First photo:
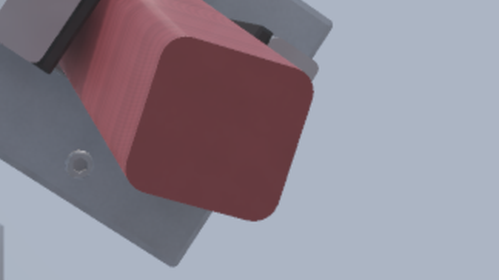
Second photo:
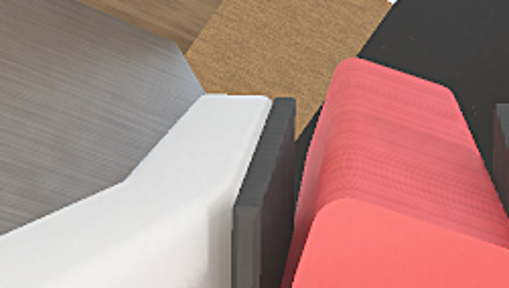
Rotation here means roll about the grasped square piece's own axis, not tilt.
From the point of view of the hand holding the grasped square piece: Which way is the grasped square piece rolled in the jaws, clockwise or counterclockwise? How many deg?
17.0° clockwise

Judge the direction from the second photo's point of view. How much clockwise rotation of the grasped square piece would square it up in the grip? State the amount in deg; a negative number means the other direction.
-17.0

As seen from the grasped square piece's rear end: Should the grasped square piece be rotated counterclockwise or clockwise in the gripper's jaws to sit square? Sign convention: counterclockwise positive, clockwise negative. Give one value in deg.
17.0

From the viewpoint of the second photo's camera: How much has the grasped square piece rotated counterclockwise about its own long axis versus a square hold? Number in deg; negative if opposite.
-17.0
